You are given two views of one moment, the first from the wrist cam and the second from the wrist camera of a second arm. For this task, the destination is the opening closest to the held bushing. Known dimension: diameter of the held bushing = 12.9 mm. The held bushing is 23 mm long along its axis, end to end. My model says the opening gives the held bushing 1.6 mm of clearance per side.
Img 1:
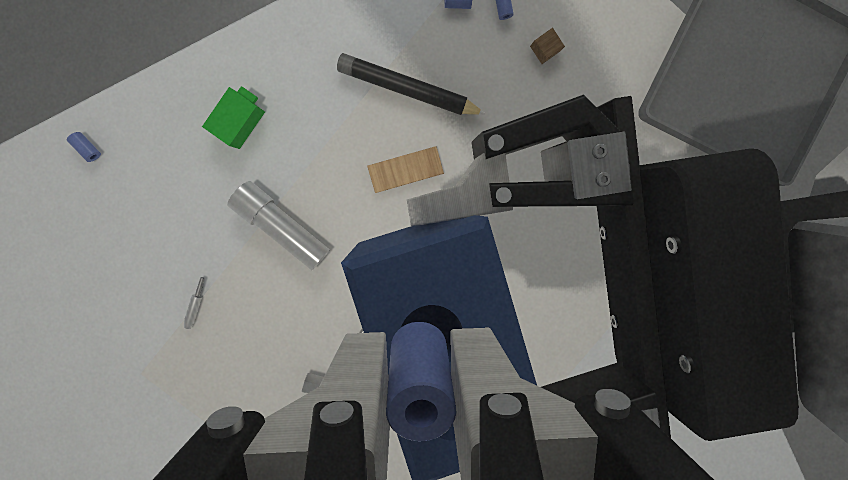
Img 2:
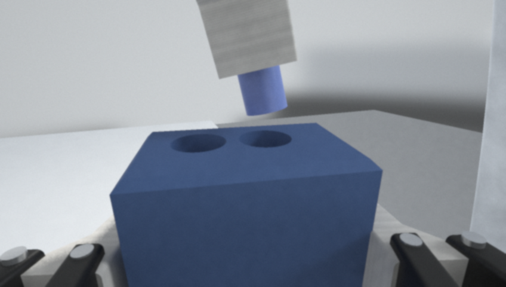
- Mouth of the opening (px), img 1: (431, 336)
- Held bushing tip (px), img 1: (418, 346)
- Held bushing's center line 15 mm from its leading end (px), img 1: (420, 386)
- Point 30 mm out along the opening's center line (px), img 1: (446, 385)
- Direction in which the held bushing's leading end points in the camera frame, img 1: [-0.04, -0.29, 0.96]
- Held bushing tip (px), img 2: (266, 110)
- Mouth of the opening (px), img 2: (265, 138)
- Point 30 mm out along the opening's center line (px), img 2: (266, 32)
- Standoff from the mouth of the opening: 7.9 mm
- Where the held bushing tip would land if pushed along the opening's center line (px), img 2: (266, 134)
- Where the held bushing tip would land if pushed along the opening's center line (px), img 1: (416, 336)

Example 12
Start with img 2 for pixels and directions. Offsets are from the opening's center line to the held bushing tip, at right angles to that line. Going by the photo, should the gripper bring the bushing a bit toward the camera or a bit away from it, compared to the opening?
A bit toward the camera, 3.7 mm.

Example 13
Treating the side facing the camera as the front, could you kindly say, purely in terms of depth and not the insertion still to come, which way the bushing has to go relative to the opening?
Toward the front

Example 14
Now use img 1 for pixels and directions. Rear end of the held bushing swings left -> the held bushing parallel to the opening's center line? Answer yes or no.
No

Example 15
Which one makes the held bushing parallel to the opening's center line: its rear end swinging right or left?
Right
